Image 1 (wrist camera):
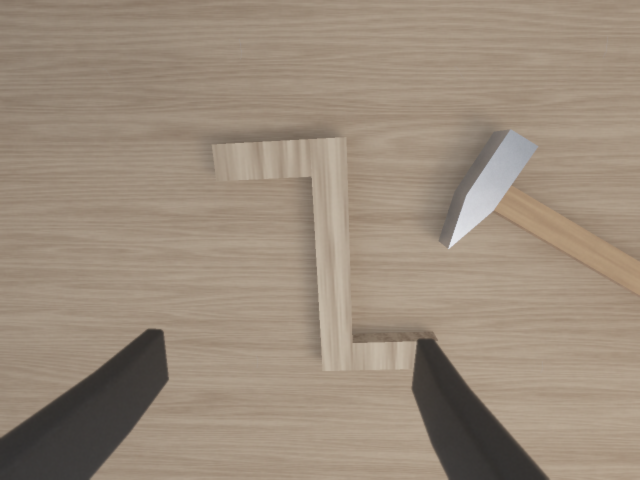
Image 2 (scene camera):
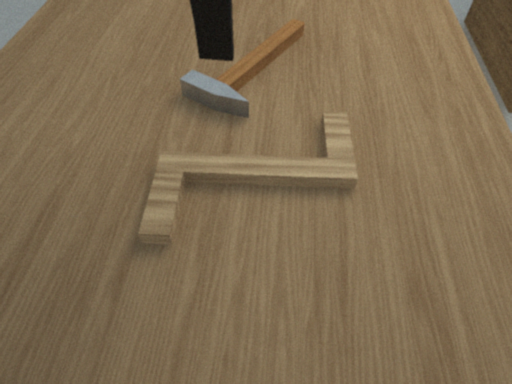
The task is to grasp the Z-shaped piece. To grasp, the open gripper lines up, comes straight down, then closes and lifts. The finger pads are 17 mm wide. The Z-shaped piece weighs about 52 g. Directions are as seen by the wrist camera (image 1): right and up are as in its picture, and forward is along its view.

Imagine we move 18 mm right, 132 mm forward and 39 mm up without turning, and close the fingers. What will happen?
It's held firmly, and lifts cleanly.

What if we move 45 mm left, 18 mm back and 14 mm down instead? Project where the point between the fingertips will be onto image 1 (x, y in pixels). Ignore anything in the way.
(85, 451)

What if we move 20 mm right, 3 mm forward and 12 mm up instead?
(358, 317)

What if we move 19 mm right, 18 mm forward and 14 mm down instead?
(348, 382)

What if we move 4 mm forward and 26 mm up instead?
(290, 269)
